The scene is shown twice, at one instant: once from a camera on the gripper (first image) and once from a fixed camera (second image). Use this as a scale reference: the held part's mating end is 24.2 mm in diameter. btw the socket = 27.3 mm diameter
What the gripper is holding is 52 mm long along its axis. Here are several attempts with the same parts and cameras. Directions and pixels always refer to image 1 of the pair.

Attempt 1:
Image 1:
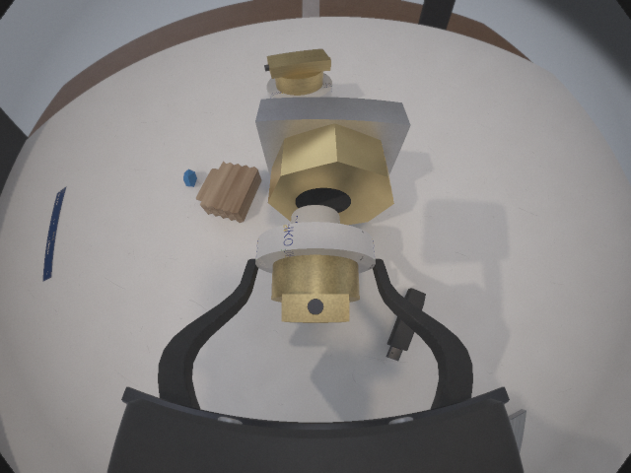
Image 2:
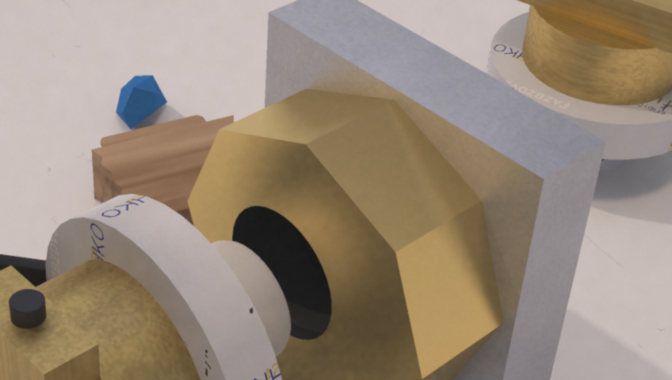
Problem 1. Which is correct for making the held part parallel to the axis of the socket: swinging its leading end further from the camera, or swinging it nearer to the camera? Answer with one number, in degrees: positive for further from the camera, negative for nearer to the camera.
0.0
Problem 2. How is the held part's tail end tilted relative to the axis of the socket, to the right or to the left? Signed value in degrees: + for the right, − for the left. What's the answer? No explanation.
0.0
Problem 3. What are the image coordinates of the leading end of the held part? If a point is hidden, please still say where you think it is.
(315, 216)
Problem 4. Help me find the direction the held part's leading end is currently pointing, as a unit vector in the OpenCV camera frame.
[0.00, -0.93, 0.36]
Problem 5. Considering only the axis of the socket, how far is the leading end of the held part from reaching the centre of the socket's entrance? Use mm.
4.2 mm

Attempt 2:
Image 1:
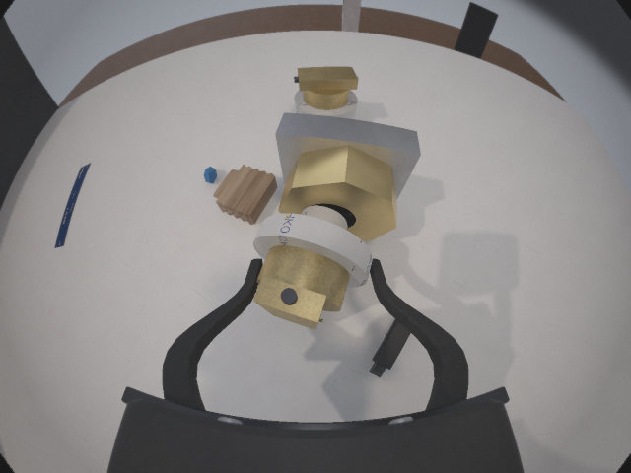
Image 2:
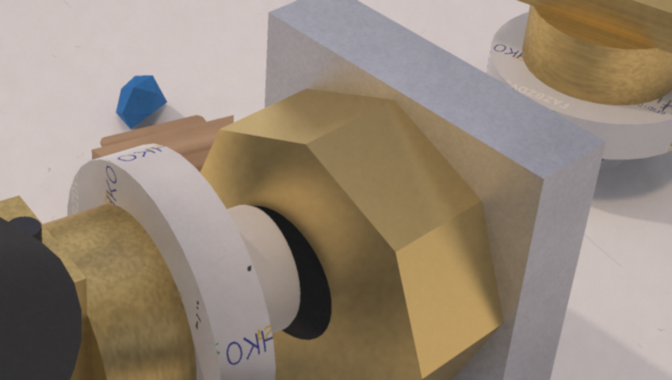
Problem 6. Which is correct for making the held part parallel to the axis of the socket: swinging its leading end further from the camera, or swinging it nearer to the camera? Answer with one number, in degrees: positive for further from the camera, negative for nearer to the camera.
-2.1
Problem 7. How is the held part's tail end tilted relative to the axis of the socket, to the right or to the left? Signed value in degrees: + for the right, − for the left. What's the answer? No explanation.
-8.8
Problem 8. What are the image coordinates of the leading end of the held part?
(324, 219)
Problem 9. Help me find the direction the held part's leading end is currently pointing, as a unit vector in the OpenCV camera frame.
[0.30, -0.86, 0.42]
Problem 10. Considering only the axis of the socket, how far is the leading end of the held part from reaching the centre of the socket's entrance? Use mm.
1.9 mm
